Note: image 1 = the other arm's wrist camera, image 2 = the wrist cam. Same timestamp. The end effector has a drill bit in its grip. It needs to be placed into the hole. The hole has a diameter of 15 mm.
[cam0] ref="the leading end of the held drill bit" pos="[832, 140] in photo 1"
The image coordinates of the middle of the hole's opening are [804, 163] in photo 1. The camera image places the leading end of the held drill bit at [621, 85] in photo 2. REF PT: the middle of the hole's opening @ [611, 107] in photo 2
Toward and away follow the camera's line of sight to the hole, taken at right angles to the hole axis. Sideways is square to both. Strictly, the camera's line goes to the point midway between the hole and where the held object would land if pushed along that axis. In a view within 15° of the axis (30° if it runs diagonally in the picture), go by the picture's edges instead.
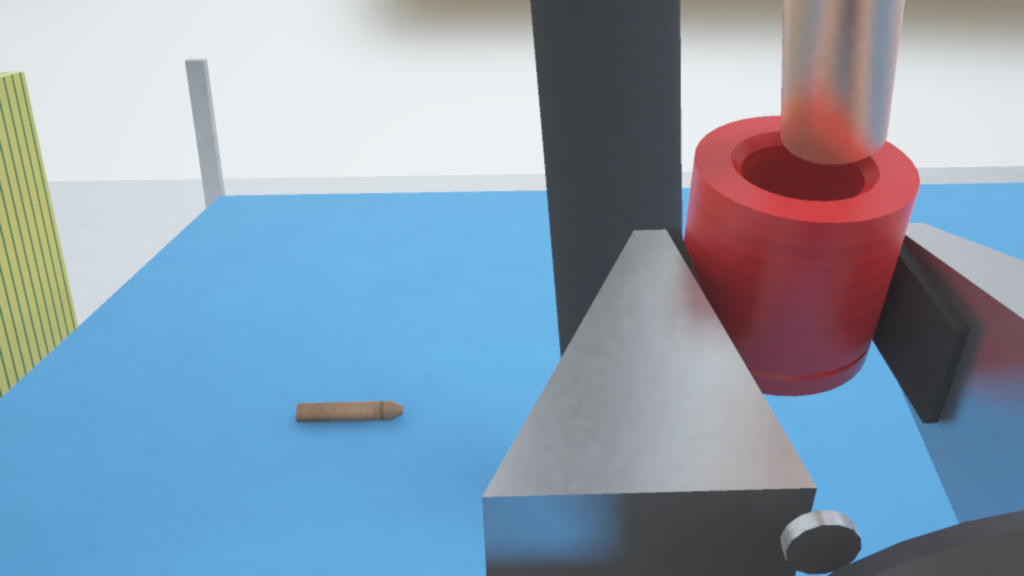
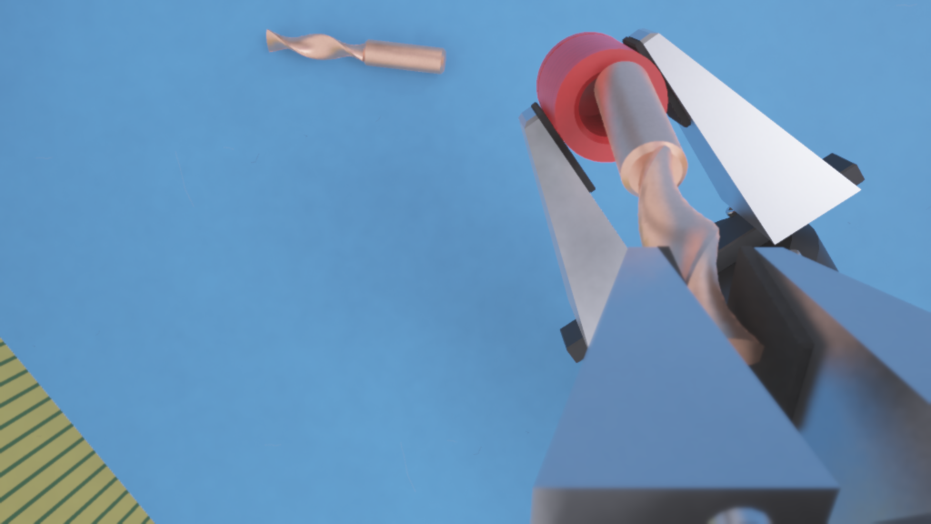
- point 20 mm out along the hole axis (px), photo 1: [838, 3]
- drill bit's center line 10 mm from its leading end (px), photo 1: [837, 72]
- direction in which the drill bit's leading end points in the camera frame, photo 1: [0.20, 0.69, 0.70]
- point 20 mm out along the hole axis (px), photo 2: [634, 129]
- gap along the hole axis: 1 mm
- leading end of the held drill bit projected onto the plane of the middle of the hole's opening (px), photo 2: [619, 84]
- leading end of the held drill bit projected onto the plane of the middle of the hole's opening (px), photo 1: [830, 149]
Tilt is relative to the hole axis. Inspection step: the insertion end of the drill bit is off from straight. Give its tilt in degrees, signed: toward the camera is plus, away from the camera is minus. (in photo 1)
-11.5°
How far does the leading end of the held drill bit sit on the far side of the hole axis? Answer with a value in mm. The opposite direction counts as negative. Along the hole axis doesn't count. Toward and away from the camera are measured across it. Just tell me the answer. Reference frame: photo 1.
5
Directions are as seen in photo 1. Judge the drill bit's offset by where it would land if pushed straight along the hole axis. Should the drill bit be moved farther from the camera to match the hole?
No
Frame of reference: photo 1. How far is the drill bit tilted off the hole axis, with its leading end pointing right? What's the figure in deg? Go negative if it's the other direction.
6.9
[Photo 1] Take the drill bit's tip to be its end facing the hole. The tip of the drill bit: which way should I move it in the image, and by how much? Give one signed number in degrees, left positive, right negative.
6.9°
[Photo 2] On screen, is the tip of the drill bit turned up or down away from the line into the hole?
up
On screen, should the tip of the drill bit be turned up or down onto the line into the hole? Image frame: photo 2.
down
